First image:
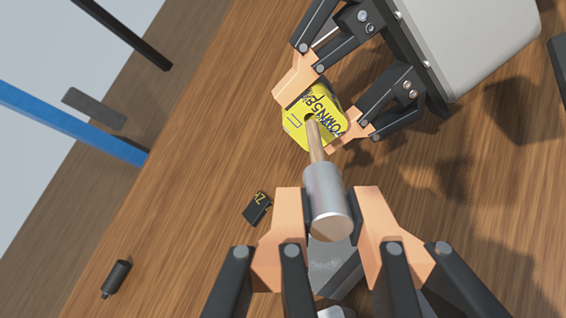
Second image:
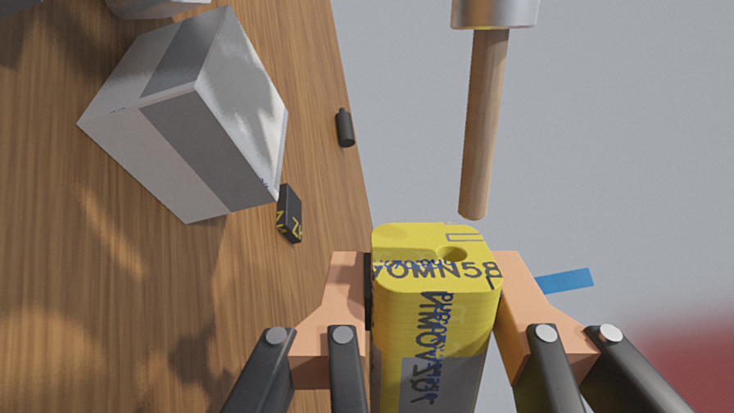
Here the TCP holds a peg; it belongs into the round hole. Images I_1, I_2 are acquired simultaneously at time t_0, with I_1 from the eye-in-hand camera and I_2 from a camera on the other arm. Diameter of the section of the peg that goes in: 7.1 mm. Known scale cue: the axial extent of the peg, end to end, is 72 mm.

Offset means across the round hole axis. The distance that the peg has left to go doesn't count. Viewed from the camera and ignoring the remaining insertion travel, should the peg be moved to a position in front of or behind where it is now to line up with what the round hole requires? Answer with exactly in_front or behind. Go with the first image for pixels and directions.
behind
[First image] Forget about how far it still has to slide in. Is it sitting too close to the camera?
Yes
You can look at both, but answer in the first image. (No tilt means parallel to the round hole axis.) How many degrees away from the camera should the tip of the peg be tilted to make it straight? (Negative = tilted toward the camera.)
2°
